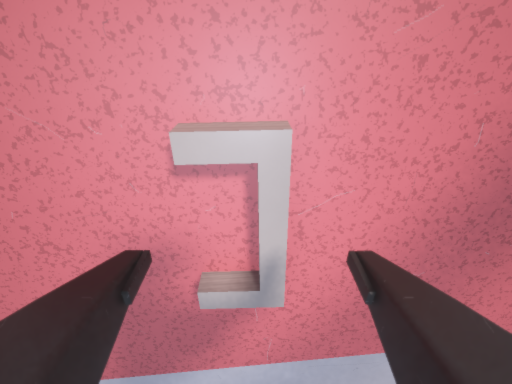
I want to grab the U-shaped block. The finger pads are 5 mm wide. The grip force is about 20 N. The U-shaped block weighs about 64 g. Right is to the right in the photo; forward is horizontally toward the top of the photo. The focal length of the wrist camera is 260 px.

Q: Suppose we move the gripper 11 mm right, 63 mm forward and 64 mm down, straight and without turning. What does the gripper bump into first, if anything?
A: Nothing

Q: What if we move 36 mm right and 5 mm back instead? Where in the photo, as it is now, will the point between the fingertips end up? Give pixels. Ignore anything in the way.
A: [351, 265]

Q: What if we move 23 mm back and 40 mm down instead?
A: [250, 236]
